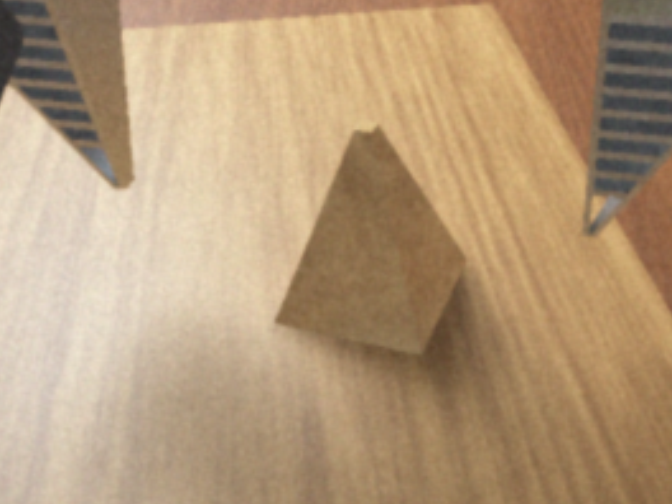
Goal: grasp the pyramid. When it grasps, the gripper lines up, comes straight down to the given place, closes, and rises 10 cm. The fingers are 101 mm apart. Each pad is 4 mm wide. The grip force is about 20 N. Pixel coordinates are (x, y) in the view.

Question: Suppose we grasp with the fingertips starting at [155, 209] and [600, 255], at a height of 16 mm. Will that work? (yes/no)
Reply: yes
